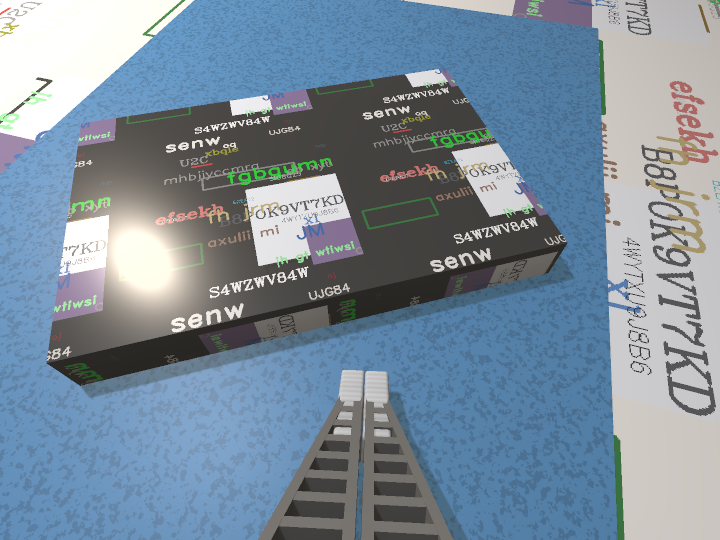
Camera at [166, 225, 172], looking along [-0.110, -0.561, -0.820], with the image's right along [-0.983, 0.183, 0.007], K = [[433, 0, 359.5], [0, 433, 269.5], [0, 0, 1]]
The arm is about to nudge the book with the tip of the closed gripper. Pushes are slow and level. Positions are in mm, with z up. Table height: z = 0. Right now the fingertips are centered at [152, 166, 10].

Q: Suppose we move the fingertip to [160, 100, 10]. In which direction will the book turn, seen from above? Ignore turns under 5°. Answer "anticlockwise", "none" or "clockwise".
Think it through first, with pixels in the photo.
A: The push goes from [364, 382] to [321, 251].
In the photo, it goes mostly up.
The center of mass is at [300, 193].
The push's line passes through the center of mass.
Pushing up, through the center of mass, slides it with almost no turn.
Answer: none

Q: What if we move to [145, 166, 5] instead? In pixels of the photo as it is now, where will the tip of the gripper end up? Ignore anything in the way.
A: [383, 382]
